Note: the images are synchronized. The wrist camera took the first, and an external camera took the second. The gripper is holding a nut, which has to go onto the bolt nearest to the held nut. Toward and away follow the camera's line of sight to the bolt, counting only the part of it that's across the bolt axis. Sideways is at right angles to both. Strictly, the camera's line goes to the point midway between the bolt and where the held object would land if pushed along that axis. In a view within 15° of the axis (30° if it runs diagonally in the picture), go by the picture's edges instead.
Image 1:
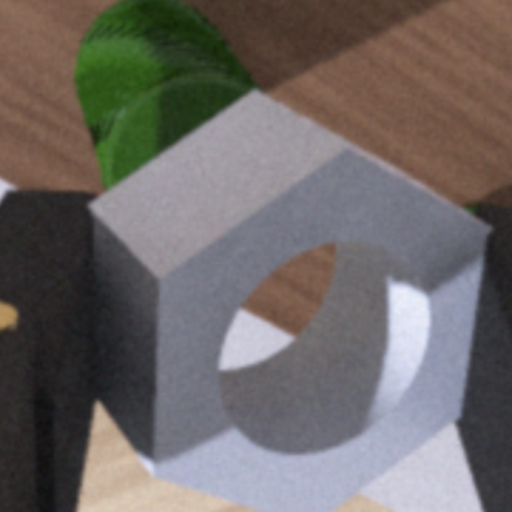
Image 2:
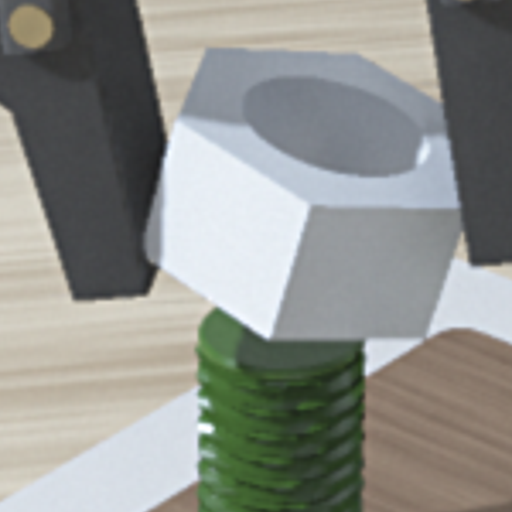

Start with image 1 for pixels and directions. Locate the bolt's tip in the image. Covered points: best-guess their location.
[198, 168]

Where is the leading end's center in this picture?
[242, 274]

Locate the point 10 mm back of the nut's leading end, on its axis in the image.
[290, 317]

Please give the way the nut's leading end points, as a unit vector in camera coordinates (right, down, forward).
[-0.41, -0.43, 0.80]

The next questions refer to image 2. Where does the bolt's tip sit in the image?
[281, 328]

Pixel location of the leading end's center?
[294, 257]

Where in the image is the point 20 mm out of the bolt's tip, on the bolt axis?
[282, 171]

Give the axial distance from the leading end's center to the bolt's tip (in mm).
13

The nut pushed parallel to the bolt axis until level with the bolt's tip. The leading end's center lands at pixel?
[294, 357]

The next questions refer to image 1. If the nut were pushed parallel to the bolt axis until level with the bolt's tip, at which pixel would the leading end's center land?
[218, 224]

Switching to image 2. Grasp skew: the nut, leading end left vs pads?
Yes

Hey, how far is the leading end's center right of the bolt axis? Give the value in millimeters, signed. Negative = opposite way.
1

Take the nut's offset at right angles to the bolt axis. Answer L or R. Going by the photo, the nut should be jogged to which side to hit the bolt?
L

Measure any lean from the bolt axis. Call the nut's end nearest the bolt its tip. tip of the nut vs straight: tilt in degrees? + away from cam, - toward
+2°

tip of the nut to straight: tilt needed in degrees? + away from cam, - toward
-2°

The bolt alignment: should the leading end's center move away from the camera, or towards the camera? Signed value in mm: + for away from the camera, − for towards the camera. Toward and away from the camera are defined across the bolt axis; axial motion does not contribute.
7

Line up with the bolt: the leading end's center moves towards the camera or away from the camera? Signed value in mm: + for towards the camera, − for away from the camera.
-7
